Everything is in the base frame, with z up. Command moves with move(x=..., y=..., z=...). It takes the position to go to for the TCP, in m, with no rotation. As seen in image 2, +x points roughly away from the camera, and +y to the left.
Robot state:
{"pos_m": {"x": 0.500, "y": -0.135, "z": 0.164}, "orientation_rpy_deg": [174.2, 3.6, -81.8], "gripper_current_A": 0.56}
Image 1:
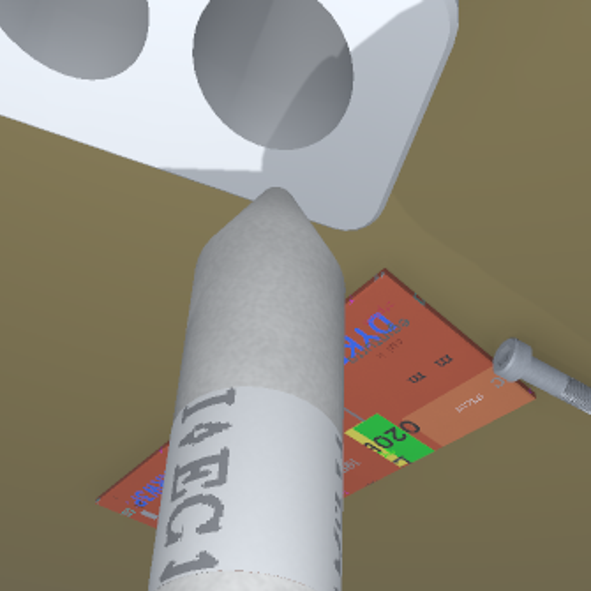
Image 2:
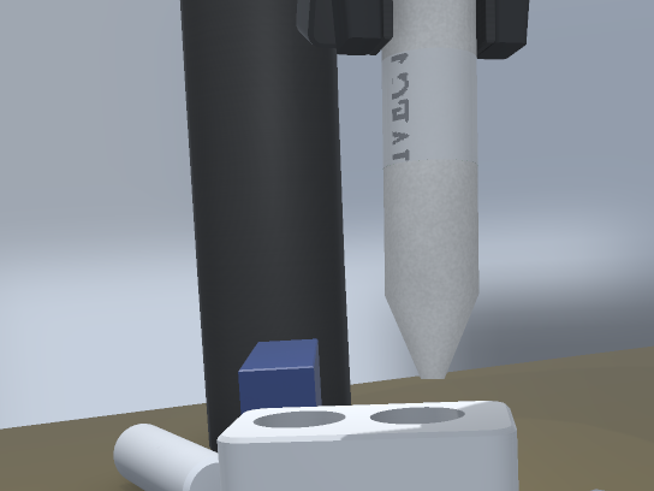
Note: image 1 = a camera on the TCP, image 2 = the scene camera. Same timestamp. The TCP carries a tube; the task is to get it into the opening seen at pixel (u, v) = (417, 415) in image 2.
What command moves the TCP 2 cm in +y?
move(x=0.500, y=-0.115, z=0.164)
